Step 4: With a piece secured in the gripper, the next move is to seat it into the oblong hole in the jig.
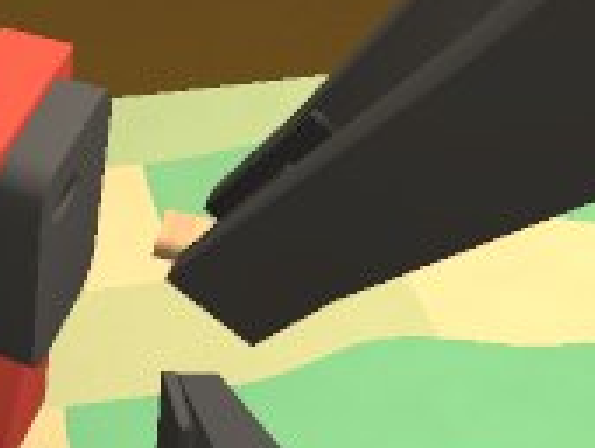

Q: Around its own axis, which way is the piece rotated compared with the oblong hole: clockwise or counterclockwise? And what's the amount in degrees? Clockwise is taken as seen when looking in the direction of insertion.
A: 0°
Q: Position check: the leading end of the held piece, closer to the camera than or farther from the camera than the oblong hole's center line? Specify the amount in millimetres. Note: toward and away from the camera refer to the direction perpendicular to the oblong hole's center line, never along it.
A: Hard to tell from this view: probably between 8.0 mm closer and 5.0 mm farther. I'd look again from closer, or from another side.
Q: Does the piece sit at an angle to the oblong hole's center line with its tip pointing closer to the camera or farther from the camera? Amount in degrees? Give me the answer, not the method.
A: closer, 3°
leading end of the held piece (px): [160, 232]
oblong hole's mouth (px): [66, 195]
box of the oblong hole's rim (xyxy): [55, 172, 78, 218]
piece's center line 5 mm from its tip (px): [186, 238]
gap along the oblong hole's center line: 19.5 mm
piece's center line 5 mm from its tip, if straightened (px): [185, 240]
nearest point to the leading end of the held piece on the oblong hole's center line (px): [162, 224]
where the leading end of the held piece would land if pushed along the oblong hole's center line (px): [65, 203]
